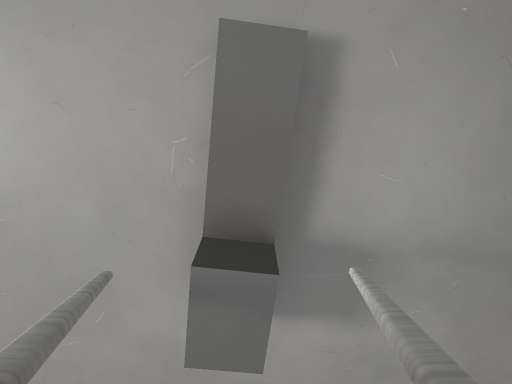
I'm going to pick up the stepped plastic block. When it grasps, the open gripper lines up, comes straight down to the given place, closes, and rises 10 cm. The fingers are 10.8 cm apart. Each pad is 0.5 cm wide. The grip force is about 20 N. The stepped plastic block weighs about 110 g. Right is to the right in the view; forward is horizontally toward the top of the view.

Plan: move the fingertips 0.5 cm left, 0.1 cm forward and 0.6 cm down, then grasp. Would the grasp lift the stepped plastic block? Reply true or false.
true

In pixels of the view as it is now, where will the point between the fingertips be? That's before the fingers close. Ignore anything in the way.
(221, 264)

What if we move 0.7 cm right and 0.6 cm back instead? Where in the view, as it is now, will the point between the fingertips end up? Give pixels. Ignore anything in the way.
(246, 283)

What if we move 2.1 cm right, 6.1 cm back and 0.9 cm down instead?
(272, 360)
